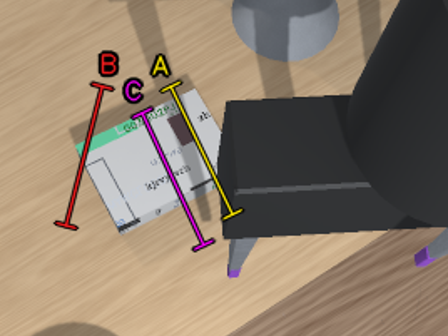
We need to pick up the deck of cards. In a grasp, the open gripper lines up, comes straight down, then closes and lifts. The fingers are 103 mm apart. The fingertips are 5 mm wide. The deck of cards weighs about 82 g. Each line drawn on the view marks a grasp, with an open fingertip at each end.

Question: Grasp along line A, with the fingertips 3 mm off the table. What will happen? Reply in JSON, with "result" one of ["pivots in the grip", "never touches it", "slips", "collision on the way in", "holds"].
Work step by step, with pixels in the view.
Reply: Open fingertips: (170, 86) and (232, 214)
Way in: clear.
The fingers overlap it by 15 mm from their tips.
Width at the pads: 63 mm
Once gripped, the pads press on it head-on.
Weight: about 82 g
Center of mass: (158, 161), 31 mm horizontally from the middle of where it's gripped
The pads can hold that.
Answer: {"result": "holds"}
